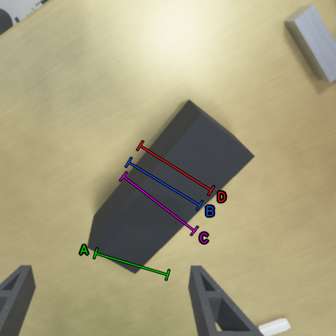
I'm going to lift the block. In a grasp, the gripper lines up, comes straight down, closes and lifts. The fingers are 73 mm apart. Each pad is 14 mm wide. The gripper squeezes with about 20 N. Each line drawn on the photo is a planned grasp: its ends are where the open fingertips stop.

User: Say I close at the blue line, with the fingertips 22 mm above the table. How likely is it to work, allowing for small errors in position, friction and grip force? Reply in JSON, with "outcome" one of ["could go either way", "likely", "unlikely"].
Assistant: {"outcome": "likely"}
